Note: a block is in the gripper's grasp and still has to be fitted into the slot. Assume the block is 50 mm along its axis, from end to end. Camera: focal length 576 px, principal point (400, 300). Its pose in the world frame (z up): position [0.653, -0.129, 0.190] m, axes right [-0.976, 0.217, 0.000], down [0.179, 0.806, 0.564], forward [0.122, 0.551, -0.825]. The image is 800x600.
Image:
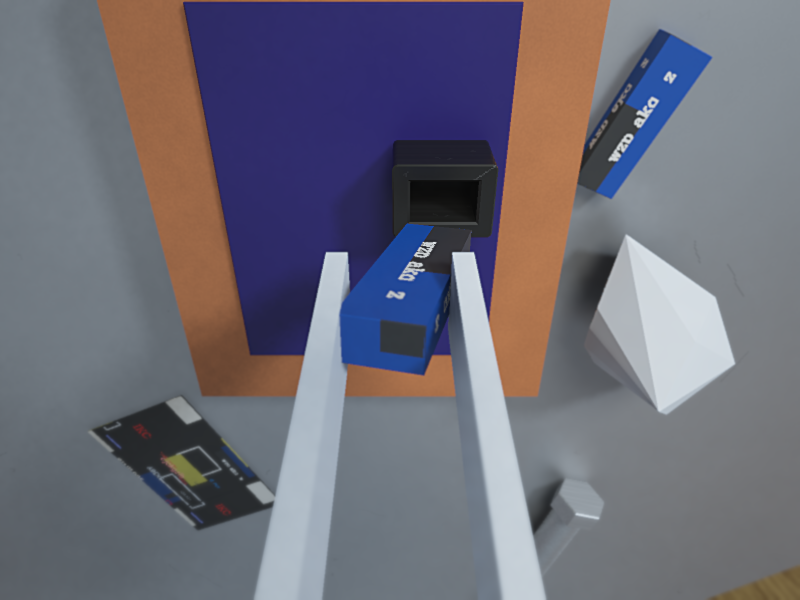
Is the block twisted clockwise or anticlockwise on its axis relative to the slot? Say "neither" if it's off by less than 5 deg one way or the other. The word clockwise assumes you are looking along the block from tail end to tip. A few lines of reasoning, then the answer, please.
Across its tip, its midline runs from (406, 241) to (470, 248)
Matched to the slot, that would run from (406, 241) to (470, 248)
So it's rolled about 0°
So: neither
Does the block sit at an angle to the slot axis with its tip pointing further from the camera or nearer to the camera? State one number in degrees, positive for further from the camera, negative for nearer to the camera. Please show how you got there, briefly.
Tip at (438, 245)
30 mm back along its center line: (407, 295)
If it were straight, that would be at (446, 320)
The difference has a component of 25.1 px nearer to the camera
At about 4.25 px/mm, that's 25.1 / 4.25 = 5.9 mm
Its tail end leans asin(5.9 / 30) = 11° that way, so its tip points further from the camera
So: 11
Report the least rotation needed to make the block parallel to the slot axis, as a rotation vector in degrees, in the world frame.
[-12, -12, 0]
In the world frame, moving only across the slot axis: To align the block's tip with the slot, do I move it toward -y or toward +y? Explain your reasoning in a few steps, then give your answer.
Move to the right ≈ 2.7 mm, along [-1.00, 0.06, 0.00]
Move further from the camera ≈ -2.5 mm, along [0.06, 1.00, 0.00]
y: 2.7 × 0.06 + -2.5 × 1.0 = -2.3 mm
So: -y
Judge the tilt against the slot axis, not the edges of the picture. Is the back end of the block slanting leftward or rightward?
It slants leftward.
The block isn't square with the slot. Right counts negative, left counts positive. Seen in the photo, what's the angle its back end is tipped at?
13°
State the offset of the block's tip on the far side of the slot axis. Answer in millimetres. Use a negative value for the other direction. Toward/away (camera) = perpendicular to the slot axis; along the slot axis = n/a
2.5
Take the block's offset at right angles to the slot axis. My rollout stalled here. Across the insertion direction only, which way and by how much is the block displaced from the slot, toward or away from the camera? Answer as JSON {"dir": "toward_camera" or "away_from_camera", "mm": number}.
{"dir": "away_from_camera", "mm": 2.5}
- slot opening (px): (443, 203)
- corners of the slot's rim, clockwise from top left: (410, 182), (479, 182), (475, 222), (409, 222)
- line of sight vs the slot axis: 25 deg
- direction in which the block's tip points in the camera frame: [0.25, -0.41, 0.88]
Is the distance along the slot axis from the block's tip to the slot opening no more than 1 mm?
no
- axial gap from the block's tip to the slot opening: 17.0 mm
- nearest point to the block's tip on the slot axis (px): (448, 234)
